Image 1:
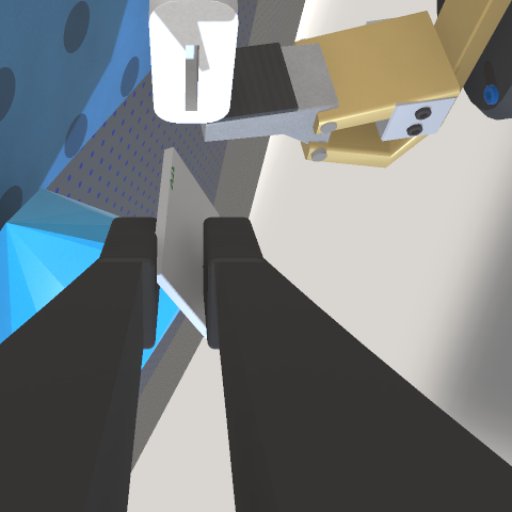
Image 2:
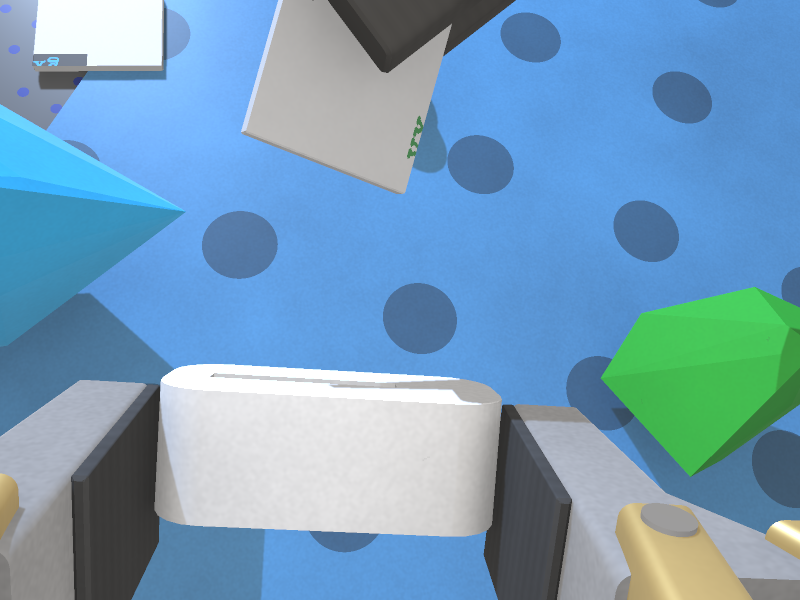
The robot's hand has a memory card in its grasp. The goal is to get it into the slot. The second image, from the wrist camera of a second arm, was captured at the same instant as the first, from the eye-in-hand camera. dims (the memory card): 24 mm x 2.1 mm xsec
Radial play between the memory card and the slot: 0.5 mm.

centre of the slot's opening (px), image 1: (191, 80)
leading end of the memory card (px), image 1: (193, 183)
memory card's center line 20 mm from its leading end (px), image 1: (188, 257)
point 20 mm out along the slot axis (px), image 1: (192, 151)
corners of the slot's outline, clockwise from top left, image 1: (185, 45), (199, 45), (197, 110), (185, 110)
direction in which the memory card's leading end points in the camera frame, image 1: [0.06, -0.77, 0.63]
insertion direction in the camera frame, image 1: [0.00, -0.89, 0.46]
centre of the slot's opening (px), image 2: (304, 380)
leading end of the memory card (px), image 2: (327, 165)
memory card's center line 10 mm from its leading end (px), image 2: (347, 94)
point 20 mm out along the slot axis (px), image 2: (314, 233)
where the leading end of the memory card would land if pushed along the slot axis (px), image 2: (313, 380)
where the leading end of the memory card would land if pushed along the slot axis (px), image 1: (192, 77)

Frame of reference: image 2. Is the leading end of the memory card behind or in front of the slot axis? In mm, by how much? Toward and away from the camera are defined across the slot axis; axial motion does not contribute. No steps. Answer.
0.2 mm in front

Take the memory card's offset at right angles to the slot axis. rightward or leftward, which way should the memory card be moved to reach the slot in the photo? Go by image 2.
leftward

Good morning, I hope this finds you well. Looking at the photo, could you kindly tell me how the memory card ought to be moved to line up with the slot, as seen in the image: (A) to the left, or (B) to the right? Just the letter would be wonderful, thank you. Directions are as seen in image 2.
A

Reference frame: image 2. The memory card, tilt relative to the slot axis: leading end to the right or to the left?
left

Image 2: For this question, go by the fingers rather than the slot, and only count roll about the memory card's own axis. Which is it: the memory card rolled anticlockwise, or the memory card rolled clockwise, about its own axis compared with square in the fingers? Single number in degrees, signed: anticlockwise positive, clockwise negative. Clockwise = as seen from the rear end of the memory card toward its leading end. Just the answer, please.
26

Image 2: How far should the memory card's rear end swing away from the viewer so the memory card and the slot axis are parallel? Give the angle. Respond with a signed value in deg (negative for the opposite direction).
-3

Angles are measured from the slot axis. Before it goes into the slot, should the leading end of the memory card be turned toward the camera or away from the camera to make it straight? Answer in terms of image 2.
away

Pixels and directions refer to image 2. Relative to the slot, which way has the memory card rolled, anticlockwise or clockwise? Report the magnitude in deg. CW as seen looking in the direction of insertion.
26° anticlockwise

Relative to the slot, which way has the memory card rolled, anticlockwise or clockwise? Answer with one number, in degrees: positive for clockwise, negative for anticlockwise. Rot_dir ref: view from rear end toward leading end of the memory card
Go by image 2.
-26
